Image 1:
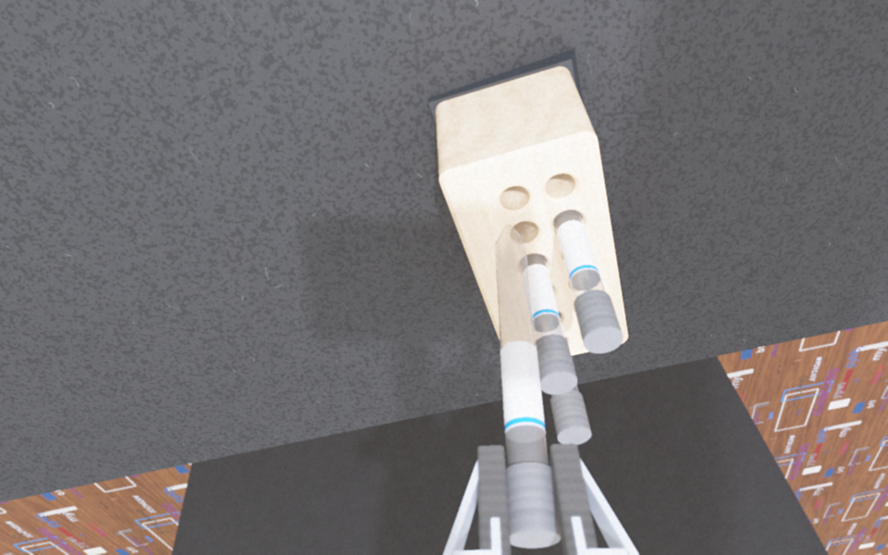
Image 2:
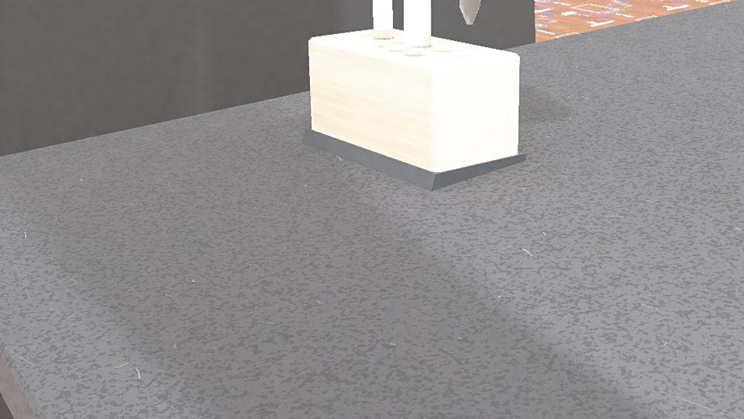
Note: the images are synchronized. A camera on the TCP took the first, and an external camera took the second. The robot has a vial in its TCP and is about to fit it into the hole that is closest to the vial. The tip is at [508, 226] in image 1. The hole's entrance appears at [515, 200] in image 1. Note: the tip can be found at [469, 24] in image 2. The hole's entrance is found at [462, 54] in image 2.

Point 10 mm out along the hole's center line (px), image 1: [518, 218]
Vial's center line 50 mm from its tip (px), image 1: [519, 358]
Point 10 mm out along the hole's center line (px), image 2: [462, 33]
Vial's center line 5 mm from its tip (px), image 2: [469, 13]
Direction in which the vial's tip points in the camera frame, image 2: [0.01, 0.98, 0.21]
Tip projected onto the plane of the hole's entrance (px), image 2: [469, 53]
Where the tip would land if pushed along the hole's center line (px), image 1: [503, 201]

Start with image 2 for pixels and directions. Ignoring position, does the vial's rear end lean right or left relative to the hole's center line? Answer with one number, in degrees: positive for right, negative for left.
0.3

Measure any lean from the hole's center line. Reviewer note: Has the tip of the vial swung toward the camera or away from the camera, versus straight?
The tip has swung 6.3° toward the camera.

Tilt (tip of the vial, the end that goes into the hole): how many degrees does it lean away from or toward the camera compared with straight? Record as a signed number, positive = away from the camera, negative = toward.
-6.3°

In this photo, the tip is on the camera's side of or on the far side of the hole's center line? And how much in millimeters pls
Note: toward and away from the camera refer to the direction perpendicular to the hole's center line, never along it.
Far side, 1.8 mm

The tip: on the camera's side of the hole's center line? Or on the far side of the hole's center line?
Far side
